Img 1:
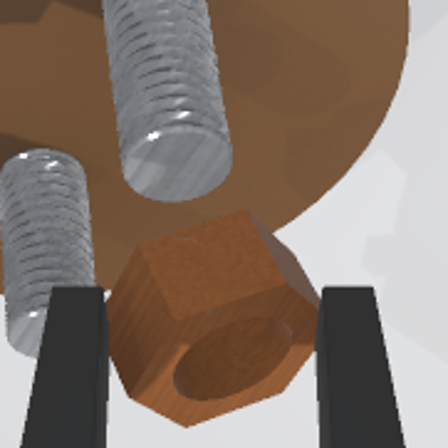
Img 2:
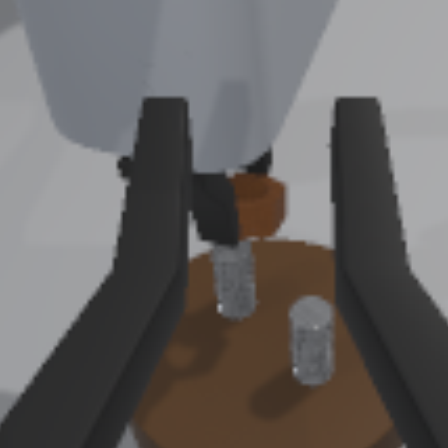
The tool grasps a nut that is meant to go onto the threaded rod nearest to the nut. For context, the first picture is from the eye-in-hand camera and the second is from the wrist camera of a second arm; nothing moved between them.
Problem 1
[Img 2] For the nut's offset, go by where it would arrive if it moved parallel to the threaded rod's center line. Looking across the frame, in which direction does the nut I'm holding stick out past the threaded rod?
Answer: To the right.
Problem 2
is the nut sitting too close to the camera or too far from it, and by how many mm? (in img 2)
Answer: too close to the camera, 2 mm
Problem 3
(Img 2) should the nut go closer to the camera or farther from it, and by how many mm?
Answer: farther from the camera, 2 mm
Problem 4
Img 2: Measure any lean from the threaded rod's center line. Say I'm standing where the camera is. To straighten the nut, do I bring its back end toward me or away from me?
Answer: Toward
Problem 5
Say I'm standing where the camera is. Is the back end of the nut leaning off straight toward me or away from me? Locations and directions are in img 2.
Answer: Away
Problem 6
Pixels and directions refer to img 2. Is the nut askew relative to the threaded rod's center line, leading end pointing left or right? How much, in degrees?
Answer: left, 3.1°
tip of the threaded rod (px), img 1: (178, 168)
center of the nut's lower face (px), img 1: (195, 284)
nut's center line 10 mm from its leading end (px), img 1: (232, 358)
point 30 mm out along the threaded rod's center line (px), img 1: (215, 420)
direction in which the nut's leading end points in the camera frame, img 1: [-0.38, -0.77, 0.52]
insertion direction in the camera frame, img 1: [-0.13, -0.85, 0.51]
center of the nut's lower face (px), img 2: (247, 222)
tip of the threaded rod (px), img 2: (231, 245)
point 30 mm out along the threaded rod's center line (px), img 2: (223, 167)
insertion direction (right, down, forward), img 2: [0.05, 0.74, 0.67]
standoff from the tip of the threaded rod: 11 mm
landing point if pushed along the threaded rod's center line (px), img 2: (250, 249)
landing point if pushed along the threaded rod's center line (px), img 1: (183, 202)
